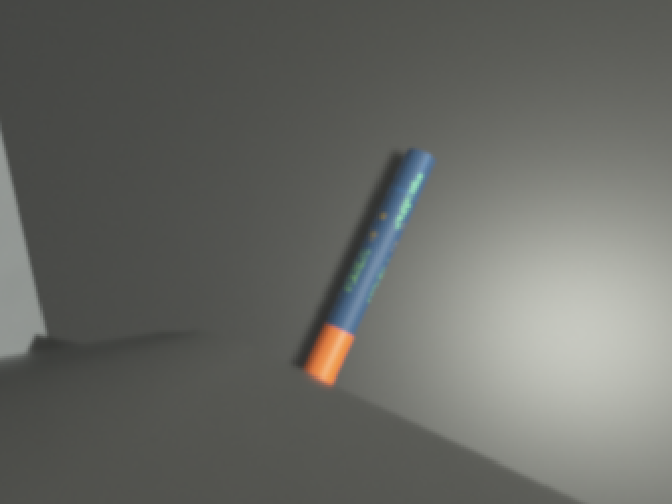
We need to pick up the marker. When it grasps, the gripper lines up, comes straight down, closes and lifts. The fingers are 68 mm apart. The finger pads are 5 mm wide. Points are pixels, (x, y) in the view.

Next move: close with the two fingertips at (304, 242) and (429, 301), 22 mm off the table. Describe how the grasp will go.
The fingers miss it, and close on air.
